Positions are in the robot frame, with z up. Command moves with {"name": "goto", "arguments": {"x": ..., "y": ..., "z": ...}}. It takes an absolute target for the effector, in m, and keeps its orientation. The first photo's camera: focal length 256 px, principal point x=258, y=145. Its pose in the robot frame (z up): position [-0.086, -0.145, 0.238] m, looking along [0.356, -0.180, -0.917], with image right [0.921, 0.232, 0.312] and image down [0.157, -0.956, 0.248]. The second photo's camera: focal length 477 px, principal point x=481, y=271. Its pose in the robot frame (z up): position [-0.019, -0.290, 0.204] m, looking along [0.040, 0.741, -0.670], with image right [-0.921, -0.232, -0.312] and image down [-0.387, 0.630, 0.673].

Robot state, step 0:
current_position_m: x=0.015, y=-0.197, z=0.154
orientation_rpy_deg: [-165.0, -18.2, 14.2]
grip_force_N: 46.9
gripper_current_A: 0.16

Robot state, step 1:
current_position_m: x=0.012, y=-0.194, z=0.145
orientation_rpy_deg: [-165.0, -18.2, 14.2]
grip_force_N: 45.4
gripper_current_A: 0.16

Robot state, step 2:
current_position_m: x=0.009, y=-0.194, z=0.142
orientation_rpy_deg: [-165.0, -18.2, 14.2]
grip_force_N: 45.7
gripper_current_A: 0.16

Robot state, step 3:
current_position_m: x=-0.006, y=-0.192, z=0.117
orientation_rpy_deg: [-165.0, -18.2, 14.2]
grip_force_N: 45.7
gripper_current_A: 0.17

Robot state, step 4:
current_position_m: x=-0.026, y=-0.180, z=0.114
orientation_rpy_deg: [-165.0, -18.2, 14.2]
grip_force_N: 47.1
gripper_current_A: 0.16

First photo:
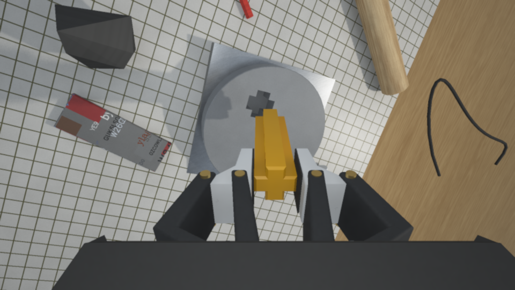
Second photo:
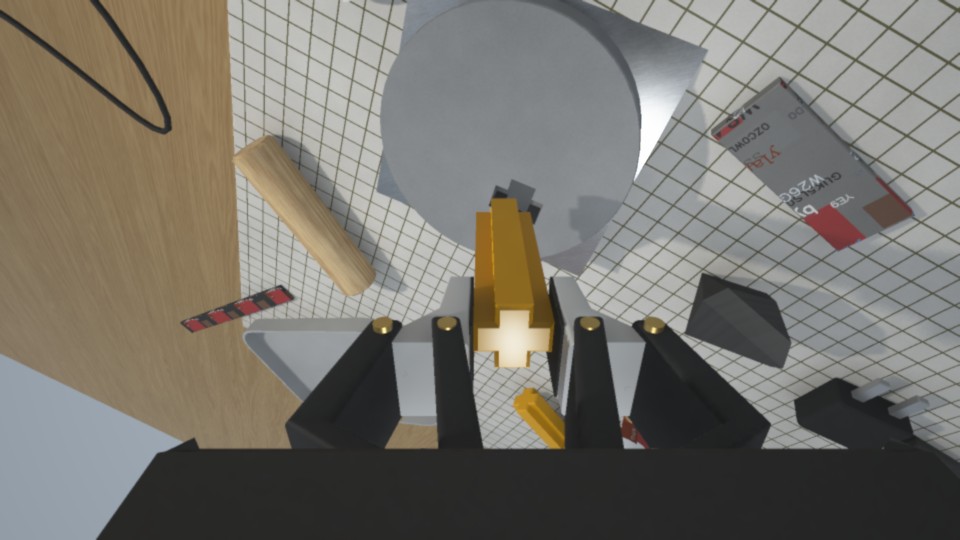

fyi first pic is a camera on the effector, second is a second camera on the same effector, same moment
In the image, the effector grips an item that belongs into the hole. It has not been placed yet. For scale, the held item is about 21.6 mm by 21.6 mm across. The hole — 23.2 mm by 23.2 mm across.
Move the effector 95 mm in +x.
{"name": "goto", "arguments": {"x": 0.069, "y": -0.180, "z": 0.114}}
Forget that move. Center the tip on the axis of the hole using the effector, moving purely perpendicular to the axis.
{"name": "goto", "arguments": {"x": -0.027, "y": -0.174, "z": 0.115}}
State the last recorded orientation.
[-165.0, -18.2, 14.2]
